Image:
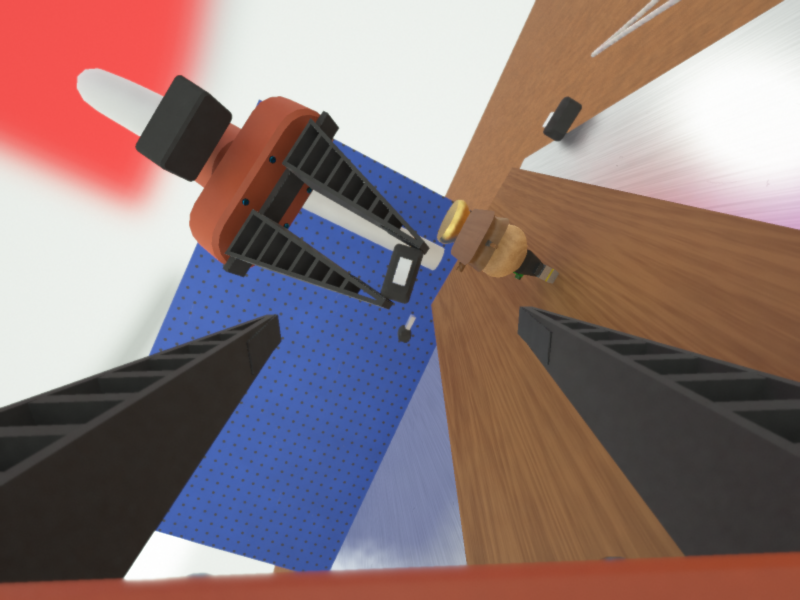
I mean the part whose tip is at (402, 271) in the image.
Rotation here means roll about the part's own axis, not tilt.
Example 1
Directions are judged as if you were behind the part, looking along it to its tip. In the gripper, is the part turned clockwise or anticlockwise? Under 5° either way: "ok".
clockwise
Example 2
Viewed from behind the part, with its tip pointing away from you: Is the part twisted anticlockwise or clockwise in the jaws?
clockwise
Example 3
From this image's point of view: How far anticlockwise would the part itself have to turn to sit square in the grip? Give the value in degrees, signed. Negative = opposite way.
-16
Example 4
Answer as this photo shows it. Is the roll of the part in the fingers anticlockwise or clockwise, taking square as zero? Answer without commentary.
anticlockwise
